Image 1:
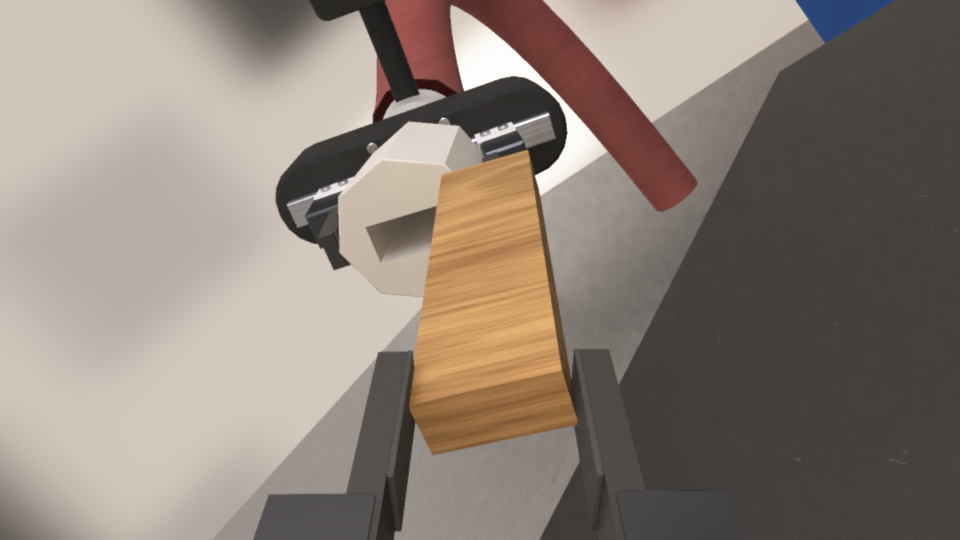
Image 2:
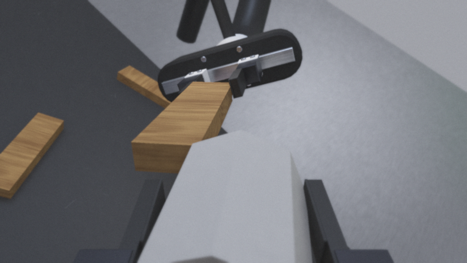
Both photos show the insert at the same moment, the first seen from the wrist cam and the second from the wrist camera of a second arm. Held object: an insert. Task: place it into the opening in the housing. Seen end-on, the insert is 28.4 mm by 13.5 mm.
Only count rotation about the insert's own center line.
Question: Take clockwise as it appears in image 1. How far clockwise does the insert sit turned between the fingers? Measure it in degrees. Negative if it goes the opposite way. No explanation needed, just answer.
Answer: -16

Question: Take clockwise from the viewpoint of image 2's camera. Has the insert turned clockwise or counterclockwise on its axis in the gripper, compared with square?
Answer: clockwise

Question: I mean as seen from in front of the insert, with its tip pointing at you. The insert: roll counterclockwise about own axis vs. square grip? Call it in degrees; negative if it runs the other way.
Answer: -16

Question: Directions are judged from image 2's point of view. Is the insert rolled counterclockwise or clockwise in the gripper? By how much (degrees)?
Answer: clockwise, 16°
